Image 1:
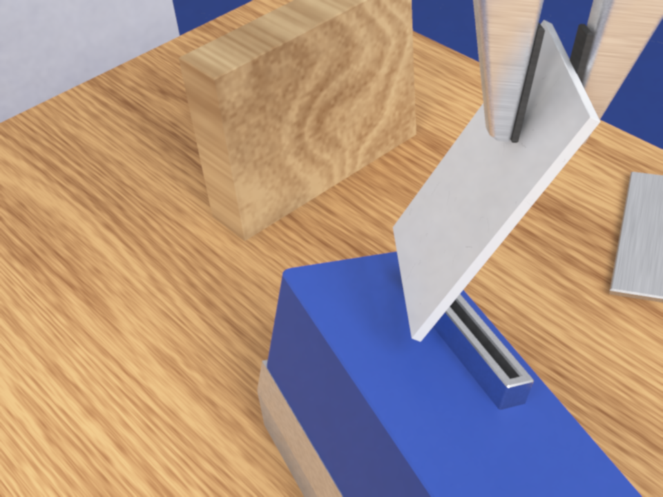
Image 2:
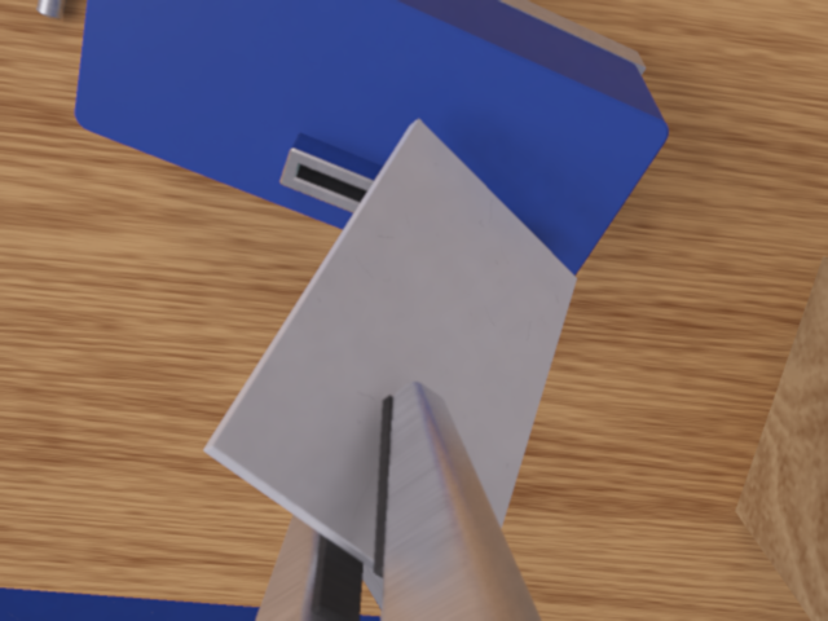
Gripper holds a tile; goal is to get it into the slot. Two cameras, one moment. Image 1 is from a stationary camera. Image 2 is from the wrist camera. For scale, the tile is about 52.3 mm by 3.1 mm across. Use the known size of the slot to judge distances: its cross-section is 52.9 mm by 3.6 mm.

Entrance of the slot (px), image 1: (467, 319)
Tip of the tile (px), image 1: (405, 281)
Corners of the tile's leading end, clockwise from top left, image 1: (392, 227), (400, 230), (420, 342), (411, 338)
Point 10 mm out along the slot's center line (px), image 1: (475, 293)
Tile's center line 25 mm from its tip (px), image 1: (449, 224)
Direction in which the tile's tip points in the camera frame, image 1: [-0.48, 0.70, 0.53]
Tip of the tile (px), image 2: (497, 205)
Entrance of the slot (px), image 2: (404, 214)
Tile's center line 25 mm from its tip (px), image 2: (463, 281)
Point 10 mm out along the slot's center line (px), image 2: (400, 236)
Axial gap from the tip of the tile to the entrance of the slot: 0.0036 m
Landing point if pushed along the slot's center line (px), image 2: (497, 197)
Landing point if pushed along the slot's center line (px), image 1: (403, 290)
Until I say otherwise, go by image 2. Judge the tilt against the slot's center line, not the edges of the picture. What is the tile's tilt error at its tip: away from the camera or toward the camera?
The tip is off by 13° toward the camera.
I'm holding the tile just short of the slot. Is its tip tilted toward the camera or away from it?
Toward the camera.
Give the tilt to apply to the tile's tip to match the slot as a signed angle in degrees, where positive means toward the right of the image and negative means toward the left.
-15°
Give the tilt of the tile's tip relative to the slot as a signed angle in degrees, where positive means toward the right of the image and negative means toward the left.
+15°
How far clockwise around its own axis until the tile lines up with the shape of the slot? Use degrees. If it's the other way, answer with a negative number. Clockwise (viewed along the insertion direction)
-21
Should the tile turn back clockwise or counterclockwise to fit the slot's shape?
counterclockwise
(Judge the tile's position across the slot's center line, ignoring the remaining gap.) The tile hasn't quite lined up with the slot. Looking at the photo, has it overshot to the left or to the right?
It has overshot to the right.
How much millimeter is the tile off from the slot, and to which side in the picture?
21.0 mm to the right
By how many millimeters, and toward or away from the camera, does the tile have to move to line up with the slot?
6.3 mm away from the camera.
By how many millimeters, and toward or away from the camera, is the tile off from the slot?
6.3 mm toward the camera.
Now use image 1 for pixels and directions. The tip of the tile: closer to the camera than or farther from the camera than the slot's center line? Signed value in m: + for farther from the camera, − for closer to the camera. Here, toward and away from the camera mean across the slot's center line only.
0.0051
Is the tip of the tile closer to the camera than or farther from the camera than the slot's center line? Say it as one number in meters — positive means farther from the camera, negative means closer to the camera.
0.0051
